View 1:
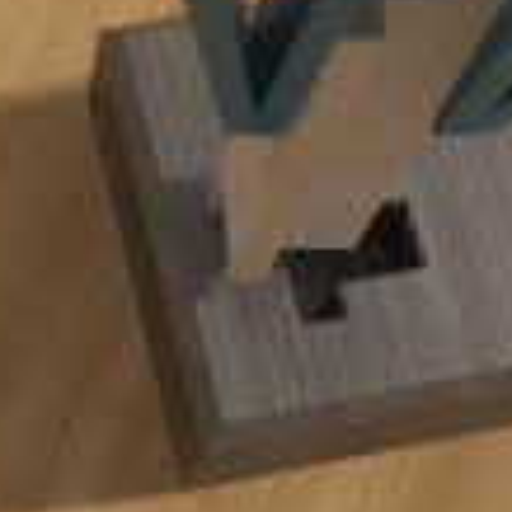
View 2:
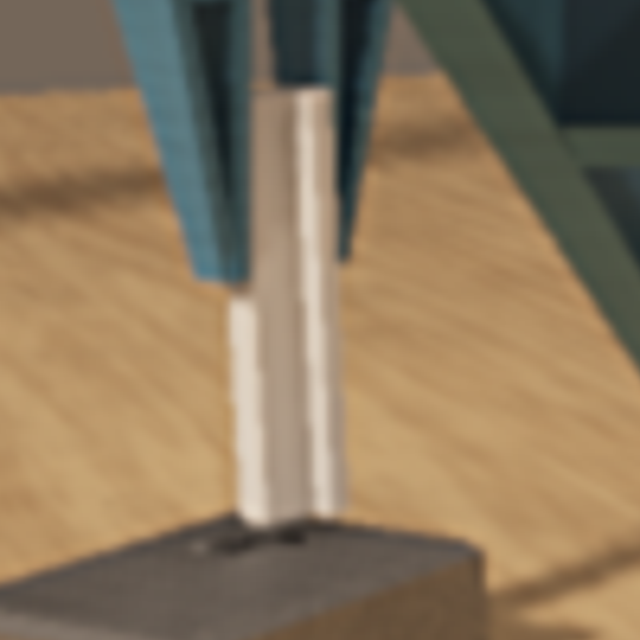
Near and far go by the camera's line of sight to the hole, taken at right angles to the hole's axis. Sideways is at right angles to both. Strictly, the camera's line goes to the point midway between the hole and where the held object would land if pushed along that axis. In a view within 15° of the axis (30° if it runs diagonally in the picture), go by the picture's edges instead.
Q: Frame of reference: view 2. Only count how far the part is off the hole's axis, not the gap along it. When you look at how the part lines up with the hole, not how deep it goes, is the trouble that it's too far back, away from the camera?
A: Yes
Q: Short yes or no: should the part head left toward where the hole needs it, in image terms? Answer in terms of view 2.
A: Yes
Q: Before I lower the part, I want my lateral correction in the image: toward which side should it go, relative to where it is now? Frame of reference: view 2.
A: The left.
